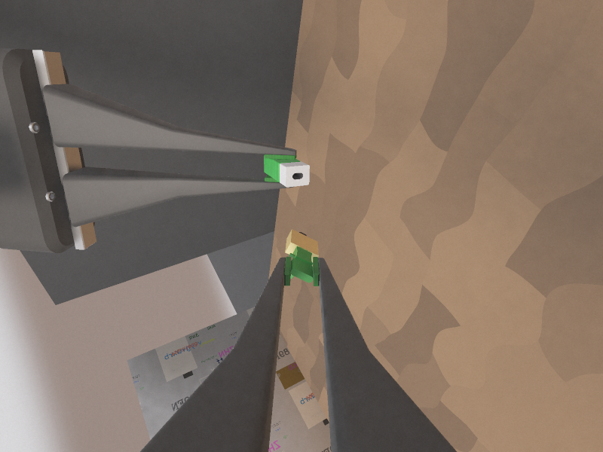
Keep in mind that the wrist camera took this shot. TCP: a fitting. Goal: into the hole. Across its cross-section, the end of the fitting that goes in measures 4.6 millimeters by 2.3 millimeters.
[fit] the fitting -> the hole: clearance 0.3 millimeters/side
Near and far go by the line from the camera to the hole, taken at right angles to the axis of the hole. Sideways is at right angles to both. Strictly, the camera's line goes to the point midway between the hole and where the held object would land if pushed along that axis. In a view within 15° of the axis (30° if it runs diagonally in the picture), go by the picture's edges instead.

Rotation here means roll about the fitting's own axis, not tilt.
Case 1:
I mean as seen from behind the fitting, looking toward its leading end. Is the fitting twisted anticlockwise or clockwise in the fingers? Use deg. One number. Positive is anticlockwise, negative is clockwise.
-26.9
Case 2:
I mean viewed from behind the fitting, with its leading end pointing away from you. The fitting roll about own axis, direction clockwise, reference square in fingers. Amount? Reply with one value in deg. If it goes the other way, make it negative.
26.9
